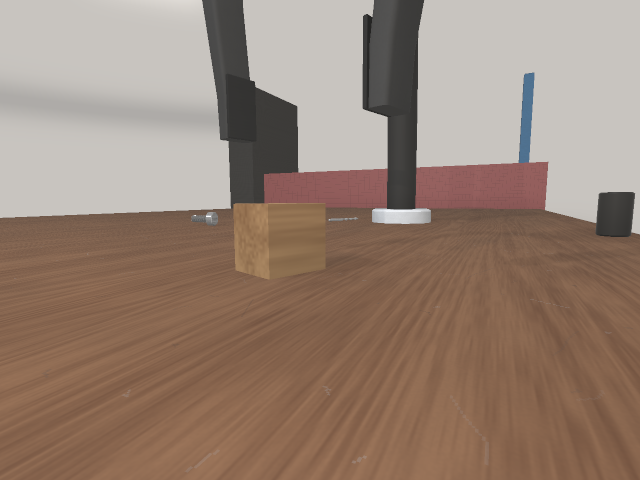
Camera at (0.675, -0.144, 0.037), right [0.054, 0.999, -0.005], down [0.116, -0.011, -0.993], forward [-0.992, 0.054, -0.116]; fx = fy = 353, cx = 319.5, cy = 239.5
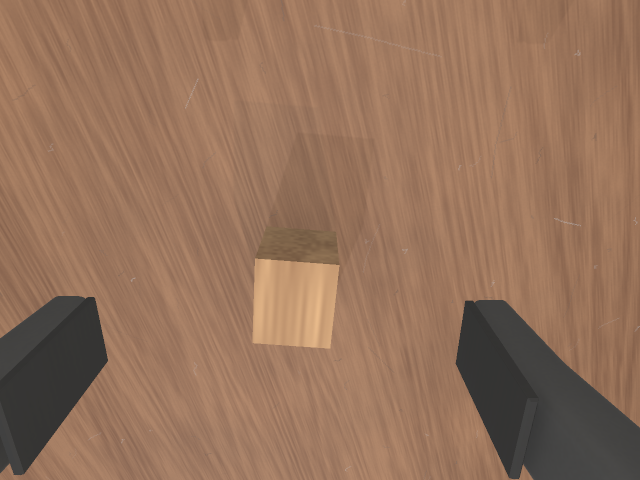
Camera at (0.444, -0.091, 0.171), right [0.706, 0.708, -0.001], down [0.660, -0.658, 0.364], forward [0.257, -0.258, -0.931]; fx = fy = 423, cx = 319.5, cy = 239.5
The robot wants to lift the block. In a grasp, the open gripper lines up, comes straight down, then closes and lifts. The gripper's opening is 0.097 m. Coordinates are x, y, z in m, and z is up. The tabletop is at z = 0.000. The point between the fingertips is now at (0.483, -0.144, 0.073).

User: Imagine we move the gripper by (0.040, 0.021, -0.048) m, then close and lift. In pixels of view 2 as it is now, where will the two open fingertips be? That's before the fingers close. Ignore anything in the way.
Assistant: (278, 290) and (527, 292)

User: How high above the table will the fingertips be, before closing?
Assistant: 0.025 m

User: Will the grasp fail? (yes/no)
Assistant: yes

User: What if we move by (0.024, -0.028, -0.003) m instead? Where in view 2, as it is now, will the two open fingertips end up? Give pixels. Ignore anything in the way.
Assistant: (120, 425) and (434, 427)

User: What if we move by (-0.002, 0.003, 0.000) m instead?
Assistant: (100, 317) and (462, 320)
